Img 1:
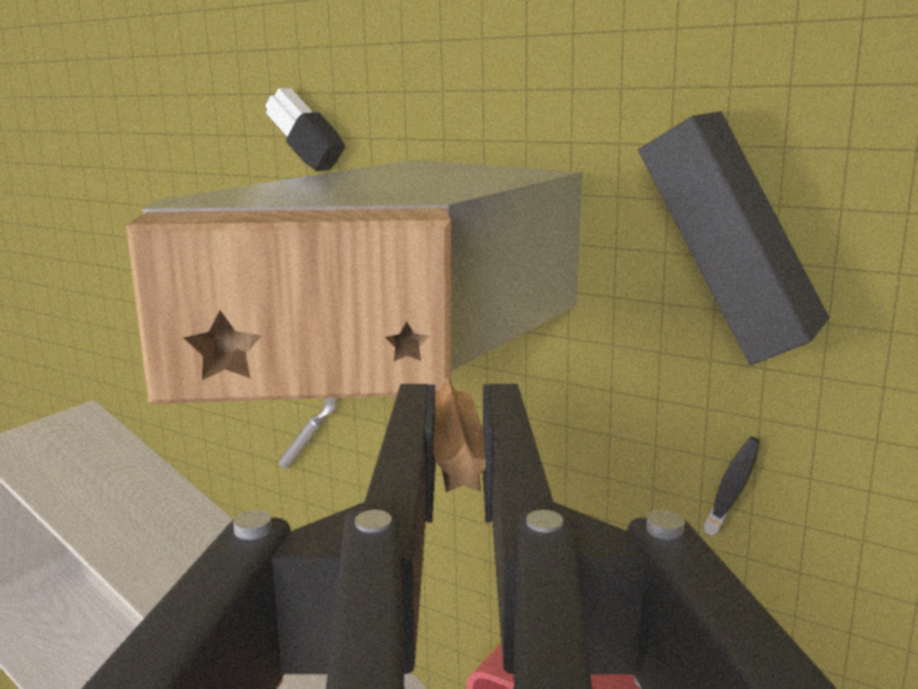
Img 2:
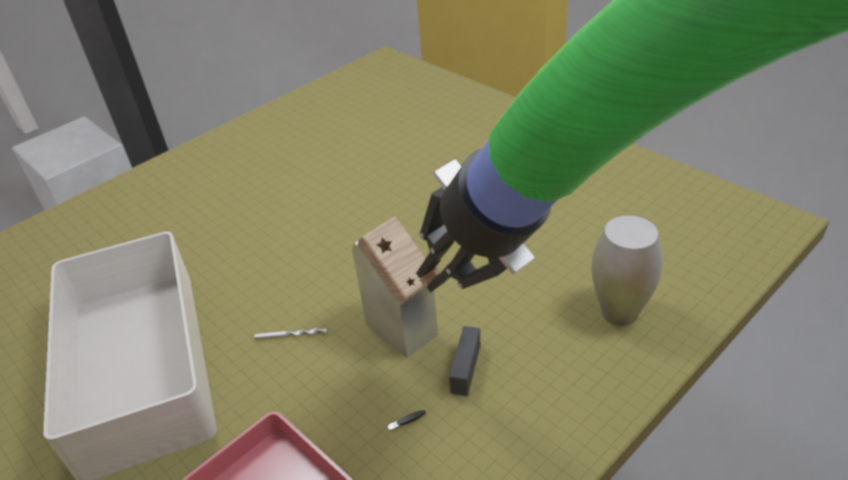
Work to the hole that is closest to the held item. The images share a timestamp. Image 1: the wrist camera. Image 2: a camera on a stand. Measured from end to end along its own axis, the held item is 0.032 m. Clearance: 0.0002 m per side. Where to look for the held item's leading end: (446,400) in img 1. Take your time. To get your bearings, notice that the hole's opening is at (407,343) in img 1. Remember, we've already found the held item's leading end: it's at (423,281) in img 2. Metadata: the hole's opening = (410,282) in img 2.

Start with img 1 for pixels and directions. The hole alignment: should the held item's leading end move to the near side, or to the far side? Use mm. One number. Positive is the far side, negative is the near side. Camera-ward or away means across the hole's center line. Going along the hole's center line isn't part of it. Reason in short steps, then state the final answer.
Img 1: tip at (446,400), hole at (407,343)
Img 2: tip at (423,281), hole at (410,282)
Let g be the gap along the axis, d the offset away from img 1's camera, and s the offset to the right in img 1
s ≈ 6.9 mm
In img 1 it looks 12.3 mm out along the axis: 0.32 g + 0.95 d - 0.05 s = 12.3
In img 2 it looks 9.6 mm out along the axis: 0.44 g - 0.9 d + 0.03 s = 9.6
Solving: g = 28.8 mm, d = 3.6 mm
Final answer: -3.6

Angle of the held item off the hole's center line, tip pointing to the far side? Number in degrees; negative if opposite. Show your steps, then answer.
Tip at (446,400)
30 mm back along its center line: (463,465)
If it were straight, that would be at (459,465)
The difference has a component of 0.6 px to the far side
At about 5.22 px/mm, that's 0.6 / 5.22 = 0.1 mm
Its tail end leans asin(0.1 / 30) = 0° that way
Final answer: 0

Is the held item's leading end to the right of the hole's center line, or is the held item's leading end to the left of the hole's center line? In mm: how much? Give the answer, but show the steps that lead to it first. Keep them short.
Tip at (446,400), hole at (407,343)
Gap along the axis ≈ 28.9 mm
Pushed straight in, it lands at (437,354)
Its miss has a component of 29.0 px right
Scale that way ≈ 4.21 px/mm
Offset = 29.0 / 4.21 = 6.9 mm
Final answer: 6.9 mm right

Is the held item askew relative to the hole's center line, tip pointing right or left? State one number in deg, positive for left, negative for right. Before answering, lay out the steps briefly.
Tip at (446,400)
30 mm back along its center line: (463,465)
If it were straight, that would be at (459,465)
The difference has a component of 3.8 px right
At about 5.8 px/mm, that's 3.8 / 5.8 = 0.7 mm
Its tail end leans asin(0.7 / 30) = 1° that way, so its tip points left
Final answer: +1
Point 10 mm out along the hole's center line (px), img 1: (408,357)
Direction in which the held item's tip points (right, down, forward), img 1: [-0.11, -0.32, 0.94]
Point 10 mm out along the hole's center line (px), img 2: (414,279)
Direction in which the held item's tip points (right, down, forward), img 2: [-0.37, 0.32, 0.87]
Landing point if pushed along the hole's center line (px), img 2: (413,289)

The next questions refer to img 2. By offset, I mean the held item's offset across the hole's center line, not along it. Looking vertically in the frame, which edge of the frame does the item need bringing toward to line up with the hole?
The top edge

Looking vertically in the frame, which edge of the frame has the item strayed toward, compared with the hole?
The bottom edge
